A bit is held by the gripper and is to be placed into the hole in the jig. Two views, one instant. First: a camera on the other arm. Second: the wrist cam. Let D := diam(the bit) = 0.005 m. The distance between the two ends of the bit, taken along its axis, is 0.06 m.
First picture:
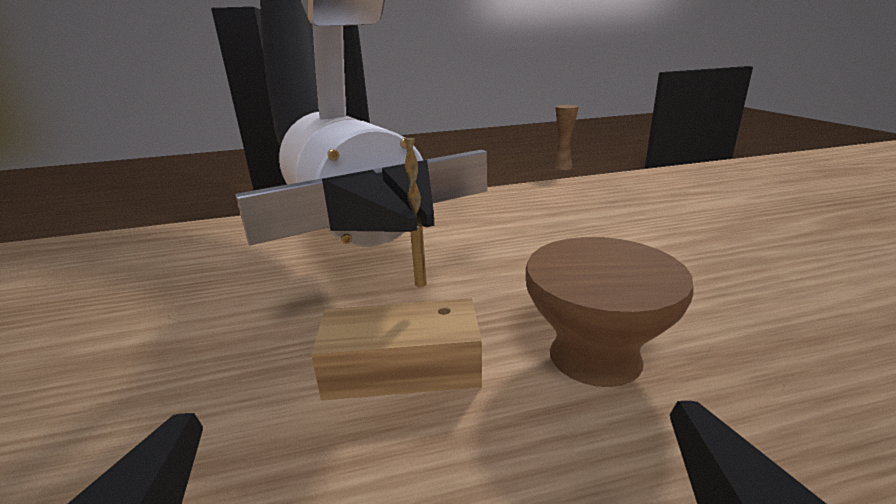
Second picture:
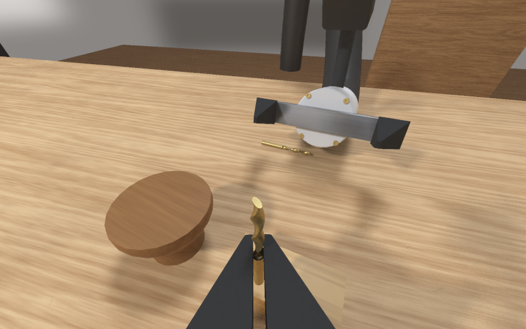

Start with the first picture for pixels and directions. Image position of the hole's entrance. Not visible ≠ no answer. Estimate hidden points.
(443, 310)
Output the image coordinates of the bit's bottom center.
(420, 285)
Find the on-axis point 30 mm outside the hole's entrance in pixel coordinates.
(440, 246)
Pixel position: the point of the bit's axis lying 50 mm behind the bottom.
(411, 167)
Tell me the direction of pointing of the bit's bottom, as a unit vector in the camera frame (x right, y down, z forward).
[0.05, 0.91, 0.42]
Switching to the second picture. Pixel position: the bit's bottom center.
(258, 280)
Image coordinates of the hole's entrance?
(247, 274)
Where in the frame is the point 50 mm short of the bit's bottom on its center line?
(257, 222)
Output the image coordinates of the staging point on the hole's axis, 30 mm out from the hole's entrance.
(244, 246)
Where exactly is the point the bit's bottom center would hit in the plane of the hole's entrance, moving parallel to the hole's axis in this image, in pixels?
(259, 288)
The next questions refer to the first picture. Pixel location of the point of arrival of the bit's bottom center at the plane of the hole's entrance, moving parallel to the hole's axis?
(422, 306)
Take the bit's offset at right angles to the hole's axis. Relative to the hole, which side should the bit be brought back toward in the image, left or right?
Right
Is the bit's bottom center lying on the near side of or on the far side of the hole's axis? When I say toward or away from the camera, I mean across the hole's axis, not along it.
far side
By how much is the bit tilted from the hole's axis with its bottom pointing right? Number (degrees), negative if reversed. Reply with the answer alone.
0
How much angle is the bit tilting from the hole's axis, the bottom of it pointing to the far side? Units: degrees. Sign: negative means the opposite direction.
-1
